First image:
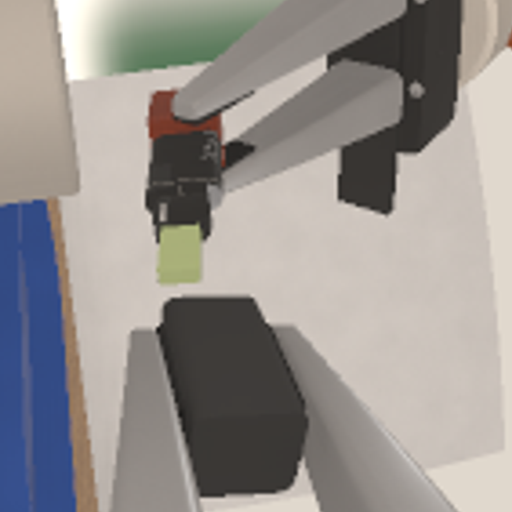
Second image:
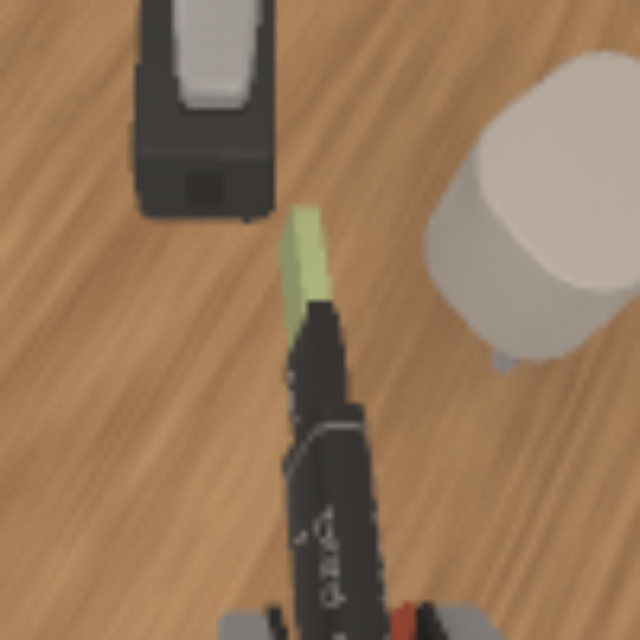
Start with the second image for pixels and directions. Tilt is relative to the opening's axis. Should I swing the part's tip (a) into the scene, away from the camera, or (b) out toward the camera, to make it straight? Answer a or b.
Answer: b

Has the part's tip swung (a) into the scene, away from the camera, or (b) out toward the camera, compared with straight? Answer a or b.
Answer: a

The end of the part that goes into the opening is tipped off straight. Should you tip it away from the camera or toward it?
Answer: toward

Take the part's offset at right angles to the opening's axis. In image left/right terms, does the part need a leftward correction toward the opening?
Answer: Yes

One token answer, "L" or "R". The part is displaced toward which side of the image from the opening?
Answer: R

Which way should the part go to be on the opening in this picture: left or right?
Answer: left

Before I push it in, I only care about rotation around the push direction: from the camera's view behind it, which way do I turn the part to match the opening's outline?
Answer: Counterclockwise

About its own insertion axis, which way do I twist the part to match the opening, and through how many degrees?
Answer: Counterclockwise, through 12.0 degrees.

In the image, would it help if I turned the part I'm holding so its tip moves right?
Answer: Yes

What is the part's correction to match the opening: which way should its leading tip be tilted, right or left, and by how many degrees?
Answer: Right, 5.6 degrees

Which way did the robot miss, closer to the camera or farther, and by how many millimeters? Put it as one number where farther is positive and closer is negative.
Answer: +6.3 mm
